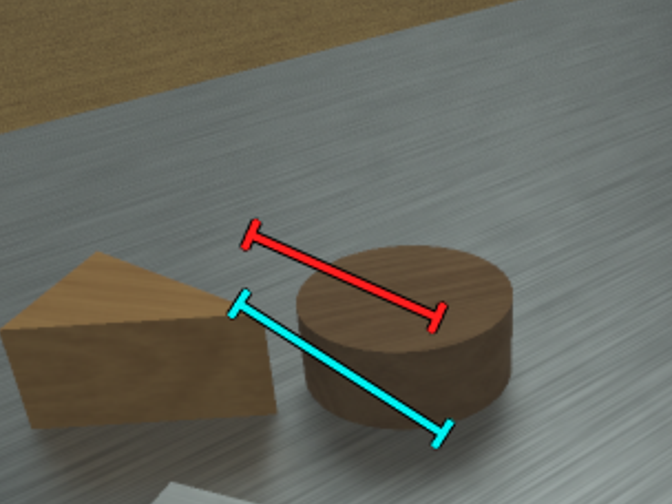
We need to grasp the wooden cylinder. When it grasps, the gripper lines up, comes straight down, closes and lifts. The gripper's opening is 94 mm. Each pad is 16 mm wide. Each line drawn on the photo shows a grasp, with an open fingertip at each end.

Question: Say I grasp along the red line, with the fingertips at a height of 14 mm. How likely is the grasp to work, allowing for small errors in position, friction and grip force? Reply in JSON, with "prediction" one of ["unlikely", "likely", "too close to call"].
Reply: {"prediction": "unlikely"}
